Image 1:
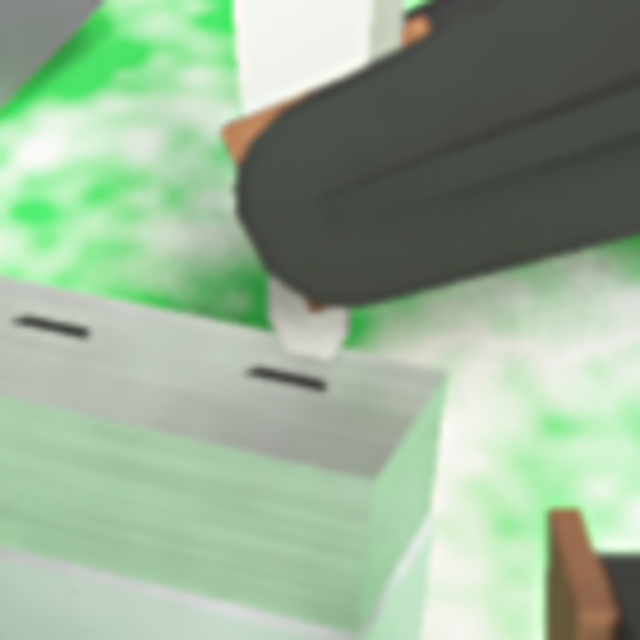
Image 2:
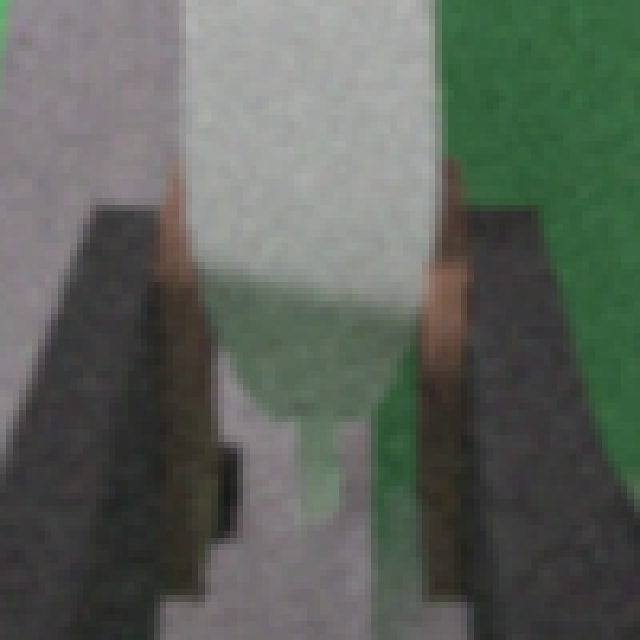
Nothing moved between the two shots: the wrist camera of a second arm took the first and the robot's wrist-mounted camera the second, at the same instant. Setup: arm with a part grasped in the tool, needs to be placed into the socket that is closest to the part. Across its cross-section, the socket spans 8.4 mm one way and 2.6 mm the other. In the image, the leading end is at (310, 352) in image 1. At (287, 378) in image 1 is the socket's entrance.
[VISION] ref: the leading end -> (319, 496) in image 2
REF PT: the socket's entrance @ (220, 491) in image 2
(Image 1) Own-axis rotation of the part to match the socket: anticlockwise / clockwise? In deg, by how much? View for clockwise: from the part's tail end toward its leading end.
0°
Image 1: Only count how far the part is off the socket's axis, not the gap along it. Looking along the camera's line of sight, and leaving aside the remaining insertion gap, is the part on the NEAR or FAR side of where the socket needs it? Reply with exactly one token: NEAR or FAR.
FAR
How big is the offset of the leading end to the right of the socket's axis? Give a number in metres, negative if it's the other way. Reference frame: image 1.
0.0019
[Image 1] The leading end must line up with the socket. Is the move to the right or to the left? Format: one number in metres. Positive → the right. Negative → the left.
-0.0019
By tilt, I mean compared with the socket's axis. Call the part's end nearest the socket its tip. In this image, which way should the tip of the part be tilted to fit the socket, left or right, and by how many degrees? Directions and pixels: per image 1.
Left, 4 degrees
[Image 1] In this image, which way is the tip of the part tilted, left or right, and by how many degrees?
Right, 4 degrees
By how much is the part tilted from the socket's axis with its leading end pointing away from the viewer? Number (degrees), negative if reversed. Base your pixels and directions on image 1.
3
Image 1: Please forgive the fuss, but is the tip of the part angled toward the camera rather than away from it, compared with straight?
No
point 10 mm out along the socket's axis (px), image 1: (297, 281)
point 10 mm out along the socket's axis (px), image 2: (224, 410)
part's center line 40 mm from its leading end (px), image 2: (312, 76)
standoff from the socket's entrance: 0.0003 m
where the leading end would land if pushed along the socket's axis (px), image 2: (319, 499)
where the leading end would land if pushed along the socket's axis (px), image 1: (310, 355)
